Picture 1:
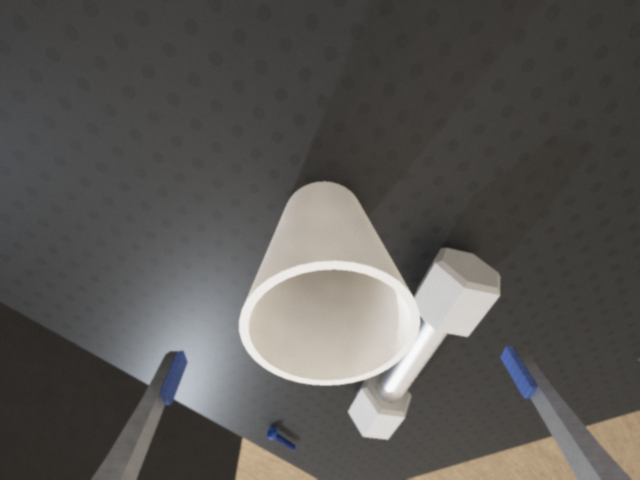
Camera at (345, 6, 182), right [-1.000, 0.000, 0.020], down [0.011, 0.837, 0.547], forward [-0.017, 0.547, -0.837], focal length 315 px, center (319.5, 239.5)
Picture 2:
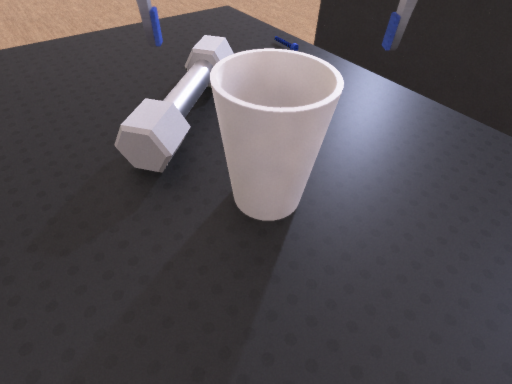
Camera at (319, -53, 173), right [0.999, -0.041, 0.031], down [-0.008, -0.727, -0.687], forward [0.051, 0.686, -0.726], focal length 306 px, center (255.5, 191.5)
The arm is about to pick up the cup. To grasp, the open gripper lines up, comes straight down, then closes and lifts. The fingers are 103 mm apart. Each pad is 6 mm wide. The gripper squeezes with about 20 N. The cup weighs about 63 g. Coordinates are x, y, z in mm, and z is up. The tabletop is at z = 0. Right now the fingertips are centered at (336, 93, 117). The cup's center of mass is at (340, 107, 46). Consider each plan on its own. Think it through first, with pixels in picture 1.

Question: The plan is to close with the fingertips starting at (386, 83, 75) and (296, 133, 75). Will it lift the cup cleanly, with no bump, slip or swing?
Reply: Open fingertips: (217, 254) and (411, 332)
Their height above the table: 75 mm
Way in: clear.
The fingers overlap it by 21 mm from their tips.
Width at the pads: 69 mm
Once gripped, the pads press on it about 5° from head-on.
Weight: about 63 g
Center of mass: (325, 259), 1 mm horizontally from the middle of where it's gripped
The pads can hold that.
Answer: Yes

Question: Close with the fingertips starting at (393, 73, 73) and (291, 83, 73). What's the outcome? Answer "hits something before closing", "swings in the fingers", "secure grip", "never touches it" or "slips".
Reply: Open fingertips: (197, 232) and (442, 249)
Their height above the table: 73 mm
Way in: clear.
The fingers overlap it by 23 mm from their tips.
They meet a corner or a slope.
That's too steep for friction to hold.
Answer: slips

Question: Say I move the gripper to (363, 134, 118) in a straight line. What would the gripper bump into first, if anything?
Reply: Path of the gripper's tip: (345, 353) to (272, 421)
Height above the table: 117 mm to 118 mm
Nothing is in the way.
Answer: Nothing

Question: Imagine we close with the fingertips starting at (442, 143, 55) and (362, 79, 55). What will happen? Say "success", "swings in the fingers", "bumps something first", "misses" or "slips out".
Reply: Open fingertips: (147, 321) and (279, 221)
Their height above the table: 55 mm
Way in: a finger hits the cup at (278, 280).
Answer: bumps something first

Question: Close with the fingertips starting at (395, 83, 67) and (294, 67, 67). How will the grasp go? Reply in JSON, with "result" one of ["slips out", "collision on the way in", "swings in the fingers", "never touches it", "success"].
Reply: Open fingertips: (201, 245) and (439, 209)
Their height above the table: 67 mm
Way in: clear.
The fingers overlap it by 29 mm from their tips.
They meet a corner or a slope.
That's too steep for friction to hold.
Answer: {"result": "slips out"}

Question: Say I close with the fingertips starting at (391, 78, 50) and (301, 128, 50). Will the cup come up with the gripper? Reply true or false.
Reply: Open fingertips: (219, 216) and (394, 292)
Their height above the table: 50 mm
Way in: clear.
The fingers overlap it by 46 mm from their tips.
Width at the pads: 67 mm
Once gripped, the pads press on it head-on.
Weight: about 63 g
Center of mass: (325, 259), 1 mm horizontally from the middle of where it's gripped
The pads can hold that.
Answer: true

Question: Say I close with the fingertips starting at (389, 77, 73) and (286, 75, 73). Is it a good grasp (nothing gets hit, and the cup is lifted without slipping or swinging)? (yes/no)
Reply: Open fingertips: (210, 240) and (458, 234)
Their height above the table: 73 mm
Way in: clear.
The fingers overlap it by 23 mm from their tips.
They meet a corner or a slope.
That's too steep for friction to hold.
Answer: no

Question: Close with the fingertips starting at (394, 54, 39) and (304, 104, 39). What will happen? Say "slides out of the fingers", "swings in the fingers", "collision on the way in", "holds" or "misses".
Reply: Open fingertips: (207, 158) and (388, 245)
Their height above the table: 39 mm
Way in: a finger hits the cup at (416, 330).
Answer: collision on the way in
